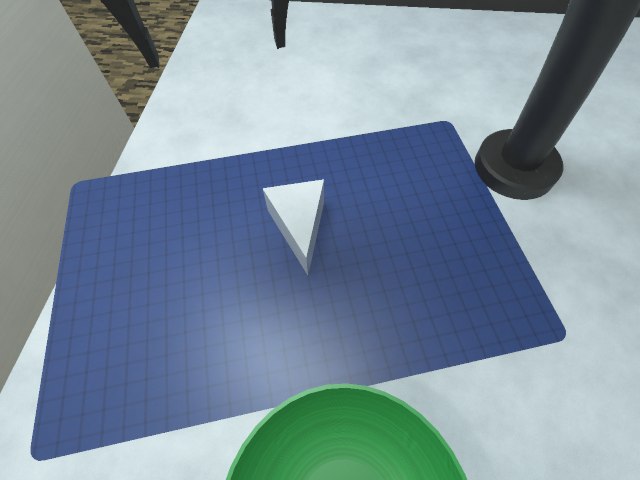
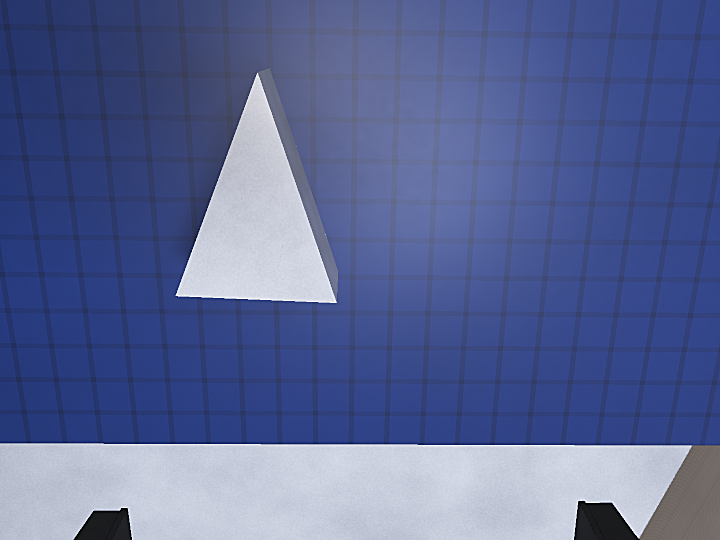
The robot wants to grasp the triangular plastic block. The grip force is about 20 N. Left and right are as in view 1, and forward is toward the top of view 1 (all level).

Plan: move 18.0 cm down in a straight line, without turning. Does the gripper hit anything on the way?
Yes.
